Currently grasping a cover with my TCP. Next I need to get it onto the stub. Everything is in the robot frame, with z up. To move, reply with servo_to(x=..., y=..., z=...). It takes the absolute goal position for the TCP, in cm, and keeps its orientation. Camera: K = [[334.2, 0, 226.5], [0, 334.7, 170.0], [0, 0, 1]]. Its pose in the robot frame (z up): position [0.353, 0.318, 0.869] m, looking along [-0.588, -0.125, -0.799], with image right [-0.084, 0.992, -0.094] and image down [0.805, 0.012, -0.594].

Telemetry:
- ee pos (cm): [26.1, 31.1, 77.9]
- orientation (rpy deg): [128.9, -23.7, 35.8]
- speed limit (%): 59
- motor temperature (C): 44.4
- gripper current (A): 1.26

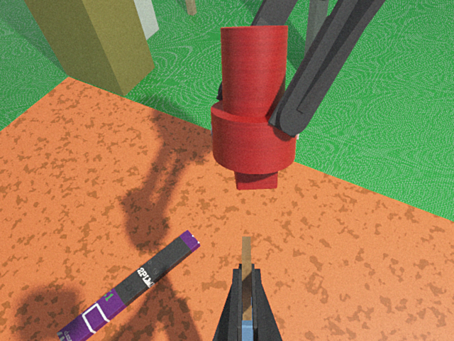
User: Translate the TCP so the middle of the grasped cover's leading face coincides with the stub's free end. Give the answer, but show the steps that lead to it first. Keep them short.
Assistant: Now at [26.1, 31.1, 77.9]
Move by [2.1, -0.3, -2.2]
x: 26.1 + 2.1 = 28.2
y: 31.1 - 0.3 = 30.8
z: 77.9 - 2.2 = 75.7
Answer: servo_to(x=28.2, y=30.8, z=75.7)
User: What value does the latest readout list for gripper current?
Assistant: 1.26 A
